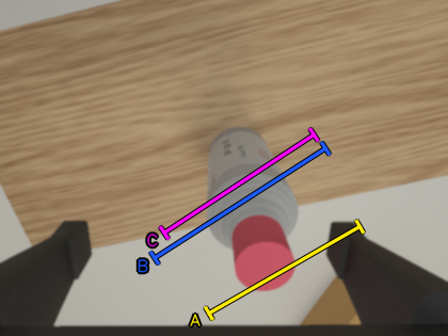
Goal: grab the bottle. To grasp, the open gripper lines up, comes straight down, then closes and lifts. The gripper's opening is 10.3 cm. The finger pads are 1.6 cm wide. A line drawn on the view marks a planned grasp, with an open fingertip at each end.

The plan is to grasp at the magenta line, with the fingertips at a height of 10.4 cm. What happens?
It slips out of the fingers as they lift.
